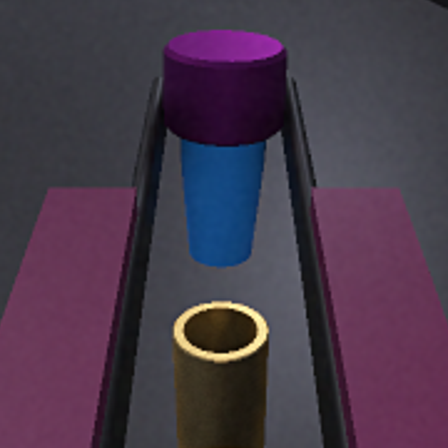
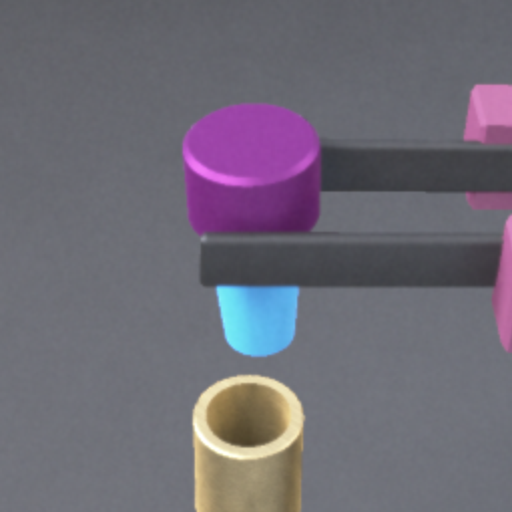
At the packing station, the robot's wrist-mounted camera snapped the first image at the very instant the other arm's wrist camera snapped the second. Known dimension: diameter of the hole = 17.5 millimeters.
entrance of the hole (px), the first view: [220, 329]
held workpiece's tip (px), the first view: [220, 251]
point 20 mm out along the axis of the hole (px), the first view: [220, 258]
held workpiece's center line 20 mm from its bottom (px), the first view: [222, 166]
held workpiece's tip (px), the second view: [260, 331]
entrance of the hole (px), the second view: [248, 414]
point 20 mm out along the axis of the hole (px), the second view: [248, 344]
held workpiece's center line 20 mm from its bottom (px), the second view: [256, 252]
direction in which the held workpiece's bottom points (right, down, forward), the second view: [0.02, 0.80, 0.59]
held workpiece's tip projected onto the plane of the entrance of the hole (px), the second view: [259, 414]
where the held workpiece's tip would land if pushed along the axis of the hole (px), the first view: [220, 335]

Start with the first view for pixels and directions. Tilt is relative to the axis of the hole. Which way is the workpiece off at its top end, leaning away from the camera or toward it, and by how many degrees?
Away from the camera, 2°

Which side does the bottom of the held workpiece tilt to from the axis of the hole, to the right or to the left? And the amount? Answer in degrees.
1° left

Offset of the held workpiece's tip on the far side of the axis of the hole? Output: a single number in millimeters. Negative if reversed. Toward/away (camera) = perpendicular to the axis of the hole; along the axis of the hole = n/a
-2

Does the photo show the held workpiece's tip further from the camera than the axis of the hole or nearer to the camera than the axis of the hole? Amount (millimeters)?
2 mm nearer

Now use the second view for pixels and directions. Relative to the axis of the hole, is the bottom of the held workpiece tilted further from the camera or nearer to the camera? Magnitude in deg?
1° nearer
